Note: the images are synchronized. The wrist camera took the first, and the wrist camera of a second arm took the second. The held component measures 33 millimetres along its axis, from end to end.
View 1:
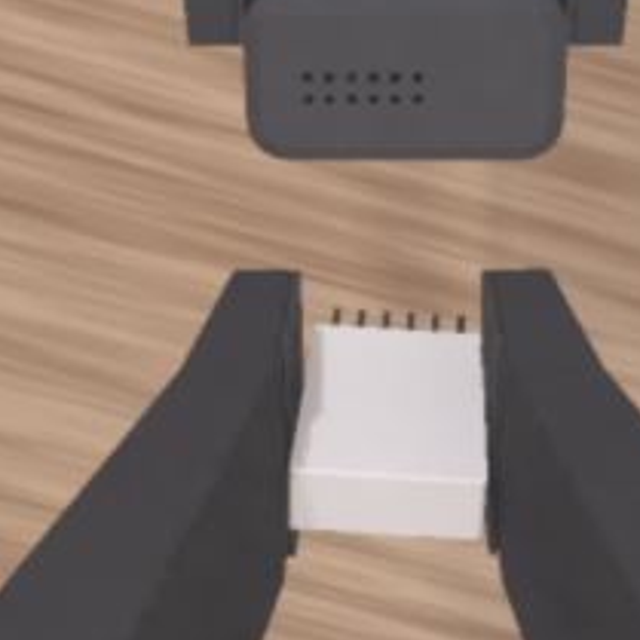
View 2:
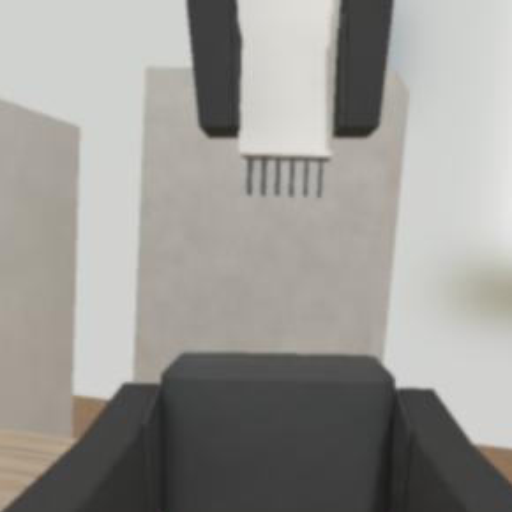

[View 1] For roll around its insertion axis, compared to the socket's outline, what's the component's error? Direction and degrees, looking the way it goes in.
Clockwise 3°

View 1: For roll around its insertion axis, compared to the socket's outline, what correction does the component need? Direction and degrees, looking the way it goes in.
Counterclockwise 3°

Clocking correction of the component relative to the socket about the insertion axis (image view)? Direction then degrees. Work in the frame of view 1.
CCW 3 deg

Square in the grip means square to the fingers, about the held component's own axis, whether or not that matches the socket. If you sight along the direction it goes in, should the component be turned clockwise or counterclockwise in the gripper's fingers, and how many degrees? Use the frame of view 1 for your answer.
Counterclockwise, 3 degrees

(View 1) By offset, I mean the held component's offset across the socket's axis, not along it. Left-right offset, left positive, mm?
-6 mm

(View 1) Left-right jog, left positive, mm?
6 mm

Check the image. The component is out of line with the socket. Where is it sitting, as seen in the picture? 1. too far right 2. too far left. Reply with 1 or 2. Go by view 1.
1

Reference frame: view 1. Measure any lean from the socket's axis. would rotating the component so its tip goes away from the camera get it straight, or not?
yes

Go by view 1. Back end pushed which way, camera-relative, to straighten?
Toward the camera.

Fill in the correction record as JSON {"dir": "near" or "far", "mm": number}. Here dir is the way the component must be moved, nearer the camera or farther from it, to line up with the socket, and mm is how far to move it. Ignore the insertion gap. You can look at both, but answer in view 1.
{"dir": "near", "mm": 17}

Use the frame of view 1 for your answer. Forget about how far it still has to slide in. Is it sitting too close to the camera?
No
